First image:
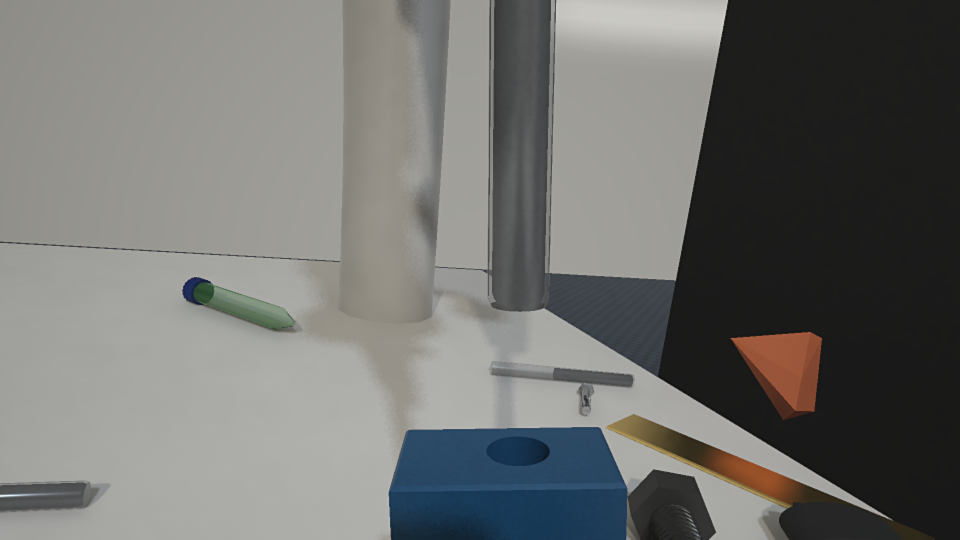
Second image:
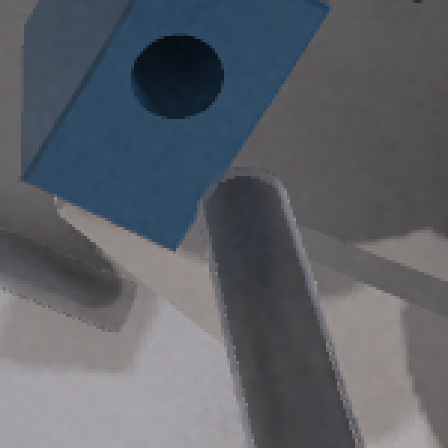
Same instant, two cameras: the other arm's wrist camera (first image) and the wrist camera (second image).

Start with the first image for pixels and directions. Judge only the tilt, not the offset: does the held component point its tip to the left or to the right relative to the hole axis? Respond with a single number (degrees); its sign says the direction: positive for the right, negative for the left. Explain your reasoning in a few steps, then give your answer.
Tip at (517, 305)
30 mm back along its center line: (521, 78)
If it were straight, that would be at (516, 78)
The difference has a component of 5.5 px to the right
At about 7.77 px/mm, that's 5.5 / 7.77 = 0.7 mm
Its tail end leans asin(0.7 / 30) = 1° that way, so its tip points to the left
Final answer: -1
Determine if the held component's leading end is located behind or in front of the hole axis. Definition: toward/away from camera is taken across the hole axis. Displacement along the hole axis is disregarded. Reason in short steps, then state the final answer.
The first image: tip at (517, 305), hole at (518, 450)
The second image: tip at (242, 204), hole at (177, 77)
Let g be the gap along the axis, d the offset away from the first image's camera, and s the offset to the right in the first image
s ≈ 0.2 mm
In the first image it looks 19.2 mm out along the axis: 0.89 g + 0.45 d = 19.2
In the second image it looks 12.7 mm out along the axis: 0.4 g - 0.62 d - 0.67 s = 12.7
Solving: g = 24.2 mm, d = -5.1 mm
Final answer: in front
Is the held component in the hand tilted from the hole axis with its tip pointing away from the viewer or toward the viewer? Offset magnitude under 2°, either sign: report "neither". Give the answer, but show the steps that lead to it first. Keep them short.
Tip at (517, 305)
30 mm back along its center line: (521, 78)
If it were straight, that would be at (516, 78)
The difference has a component of 0.1 px away from the viewer
At about 1.07 px/mm, that's 0.1 / 1.07 = 0.1 mm
Its tail end leans asin(0.1 / 30) = 0° that way
Final answer: neither
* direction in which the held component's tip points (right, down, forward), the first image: [0.00, 0.99, 0.17]
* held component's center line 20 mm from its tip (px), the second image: (270, 310)
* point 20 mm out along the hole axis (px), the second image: (192, 161)
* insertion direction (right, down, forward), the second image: [-0.16, -0.33, 0.93]
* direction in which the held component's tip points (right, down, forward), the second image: [-0.18, -0.31, 0.94]
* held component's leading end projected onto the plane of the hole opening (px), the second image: (218, 98)
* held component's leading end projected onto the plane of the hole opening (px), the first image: (519, 466)
